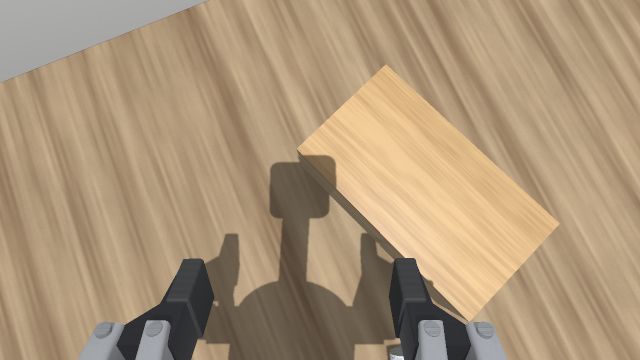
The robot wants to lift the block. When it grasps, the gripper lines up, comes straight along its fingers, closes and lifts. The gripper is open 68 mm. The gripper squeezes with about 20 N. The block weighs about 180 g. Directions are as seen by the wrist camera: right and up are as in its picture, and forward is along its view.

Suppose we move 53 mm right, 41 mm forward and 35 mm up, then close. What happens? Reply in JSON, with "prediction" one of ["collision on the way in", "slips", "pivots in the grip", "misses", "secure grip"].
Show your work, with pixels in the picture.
Open fingertips: (343, 184) and (482, 183)
Their height above the table: 35 mm
Way in: a finger hits the block at (499, 236).
Answer: {"prediction": "collision on the way in"}
